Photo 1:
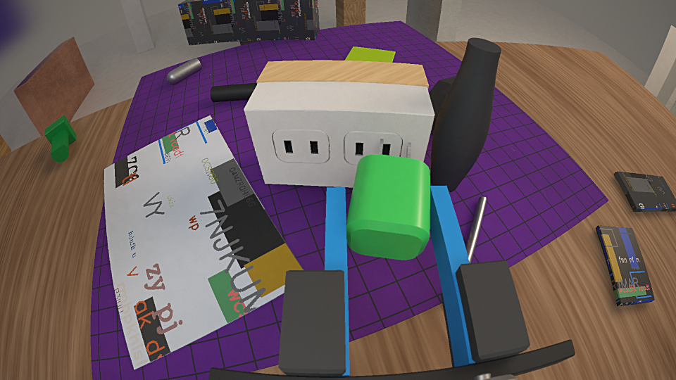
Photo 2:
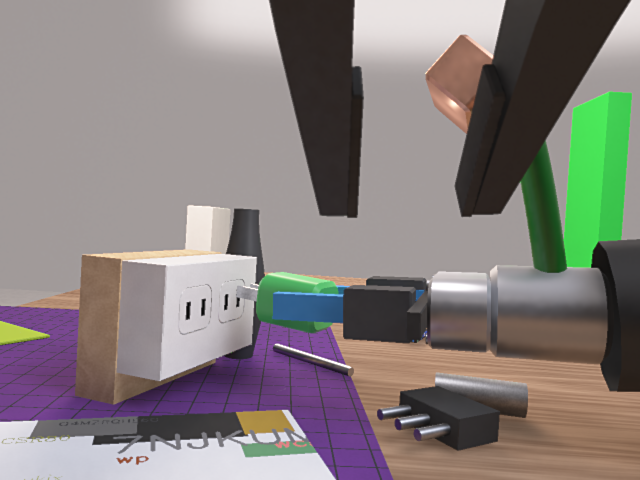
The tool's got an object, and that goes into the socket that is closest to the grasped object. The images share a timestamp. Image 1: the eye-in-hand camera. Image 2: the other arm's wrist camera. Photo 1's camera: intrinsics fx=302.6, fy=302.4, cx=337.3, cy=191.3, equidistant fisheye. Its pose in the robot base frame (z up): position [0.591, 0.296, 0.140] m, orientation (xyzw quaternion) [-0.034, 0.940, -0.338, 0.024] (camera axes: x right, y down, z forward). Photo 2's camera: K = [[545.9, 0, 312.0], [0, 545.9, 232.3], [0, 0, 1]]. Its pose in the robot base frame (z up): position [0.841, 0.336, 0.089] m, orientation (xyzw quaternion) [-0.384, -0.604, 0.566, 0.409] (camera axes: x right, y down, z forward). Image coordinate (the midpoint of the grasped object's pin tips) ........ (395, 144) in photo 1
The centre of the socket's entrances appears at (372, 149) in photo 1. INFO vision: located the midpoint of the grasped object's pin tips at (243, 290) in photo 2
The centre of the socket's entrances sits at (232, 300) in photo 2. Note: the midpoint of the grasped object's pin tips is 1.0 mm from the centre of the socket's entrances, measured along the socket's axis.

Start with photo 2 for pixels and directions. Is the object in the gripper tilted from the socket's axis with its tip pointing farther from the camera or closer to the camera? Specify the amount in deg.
5° farther

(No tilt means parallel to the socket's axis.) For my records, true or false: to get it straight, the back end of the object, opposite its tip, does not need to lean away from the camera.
False

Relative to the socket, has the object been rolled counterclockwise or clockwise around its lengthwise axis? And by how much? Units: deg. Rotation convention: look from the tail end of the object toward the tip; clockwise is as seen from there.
0°

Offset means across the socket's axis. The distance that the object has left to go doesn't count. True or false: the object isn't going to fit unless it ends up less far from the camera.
True

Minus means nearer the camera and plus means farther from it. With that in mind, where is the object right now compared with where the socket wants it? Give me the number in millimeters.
+9.2 mm
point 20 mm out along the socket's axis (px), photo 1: (372, 181)
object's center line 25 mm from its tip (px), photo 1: (391, 187)
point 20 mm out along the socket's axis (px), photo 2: (265, 304)
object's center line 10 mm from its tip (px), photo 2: (258, 293)
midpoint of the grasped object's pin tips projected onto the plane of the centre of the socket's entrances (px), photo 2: (242, 289)
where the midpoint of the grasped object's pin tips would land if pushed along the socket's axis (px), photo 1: (395, 143)
